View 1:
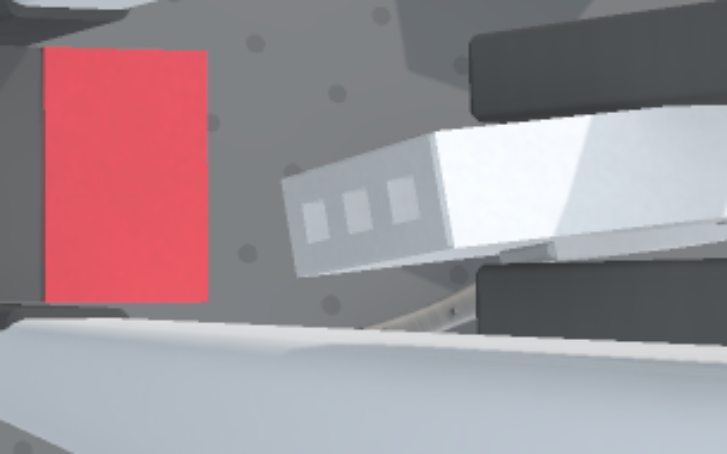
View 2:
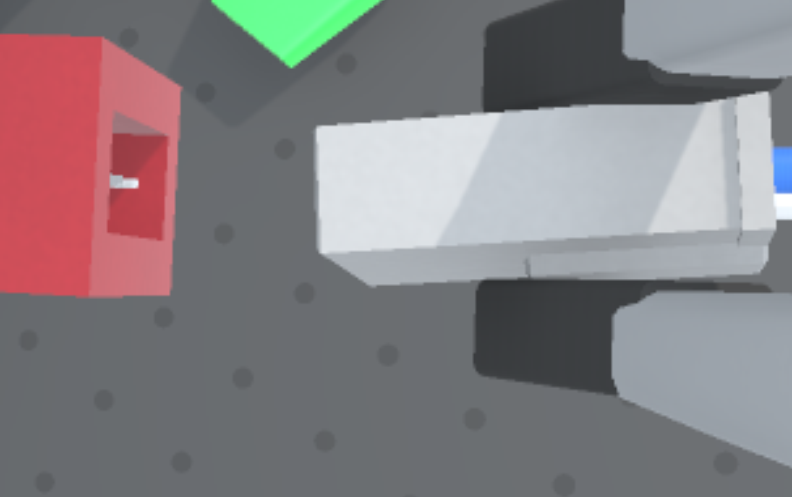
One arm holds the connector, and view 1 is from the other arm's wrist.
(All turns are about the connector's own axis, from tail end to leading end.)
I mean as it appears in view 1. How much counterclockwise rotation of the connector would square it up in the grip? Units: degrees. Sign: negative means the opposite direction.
-5
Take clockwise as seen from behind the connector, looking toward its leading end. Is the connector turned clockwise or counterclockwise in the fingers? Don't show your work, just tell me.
clockwise
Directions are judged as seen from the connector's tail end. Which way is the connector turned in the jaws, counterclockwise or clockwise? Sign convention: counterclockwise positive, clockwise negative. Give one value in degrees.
-5
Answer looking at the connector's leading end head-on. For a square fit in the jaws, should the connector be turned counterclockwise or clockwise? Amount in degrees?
clockwise, 5 degrees
